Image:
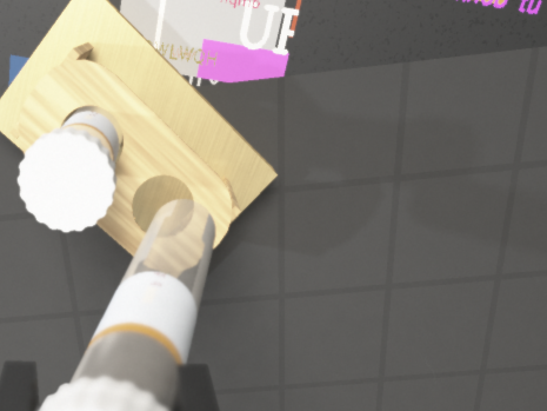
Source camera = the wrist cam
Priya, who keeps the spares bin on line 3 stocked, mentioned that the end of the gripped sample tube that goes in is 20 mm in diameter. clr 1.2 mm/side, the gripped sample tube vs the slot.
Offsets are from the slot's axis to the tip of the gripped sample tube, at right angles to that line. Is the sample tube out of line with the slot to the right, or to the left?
right
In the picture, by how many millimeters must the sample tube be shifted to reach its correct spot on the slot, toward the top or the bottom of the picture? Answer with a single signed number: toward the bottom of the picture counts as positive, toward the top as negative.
+2.4 mm
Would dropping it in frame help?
Yes
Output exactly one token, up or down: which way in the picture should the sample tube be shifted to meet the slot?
down
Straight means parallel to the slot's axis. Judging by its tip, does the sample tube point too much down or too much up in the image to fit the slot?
up
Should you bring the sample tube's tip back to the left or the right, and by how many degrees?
The left, 8.0°
